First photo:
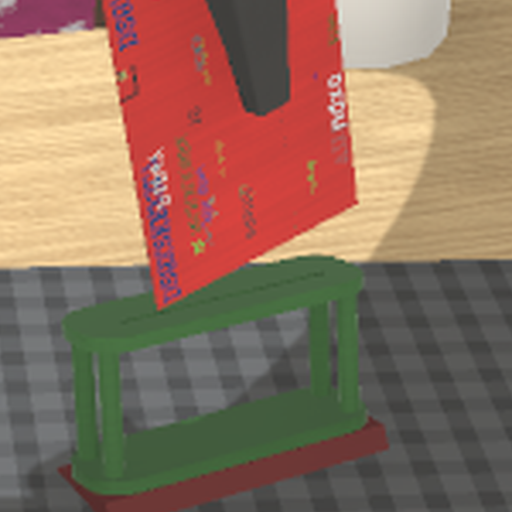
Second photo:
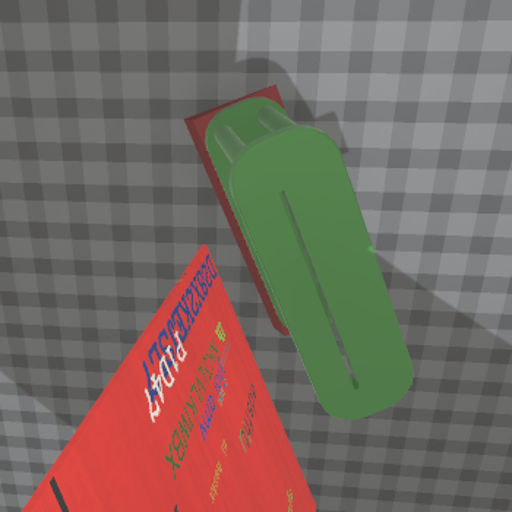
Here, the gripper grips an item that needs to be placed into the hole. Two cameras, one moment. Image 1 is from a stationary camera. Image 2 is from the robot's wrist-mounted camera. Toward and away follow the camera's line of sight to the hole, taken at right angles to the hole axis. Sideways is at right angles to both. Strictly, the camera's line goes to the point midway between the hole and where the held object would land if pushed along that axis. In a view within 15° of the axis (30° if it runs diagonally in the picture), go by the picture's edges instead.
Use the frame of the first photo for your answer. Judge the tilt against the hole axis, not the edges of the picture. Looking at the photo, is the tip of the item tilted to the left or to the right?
To the right.

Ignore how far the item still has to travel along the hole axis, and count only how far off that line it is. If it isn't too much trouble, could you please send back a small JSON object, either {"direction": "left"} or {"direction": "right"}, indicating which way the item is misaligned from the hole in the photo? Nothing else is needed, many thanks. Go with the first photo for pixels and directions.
{"direction": "right"}

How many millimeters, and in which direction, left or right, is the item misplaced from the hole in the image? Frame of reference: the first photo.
8.2 mm, right

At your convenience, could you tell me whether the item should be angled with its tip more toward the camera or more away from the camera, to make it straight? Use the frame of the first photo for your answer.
Toward

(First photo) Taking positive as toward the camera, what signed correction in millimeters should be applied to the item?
-16.8 mm

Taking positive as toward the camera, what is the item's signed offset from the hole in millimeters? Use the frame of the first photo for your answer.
+16.8 mm
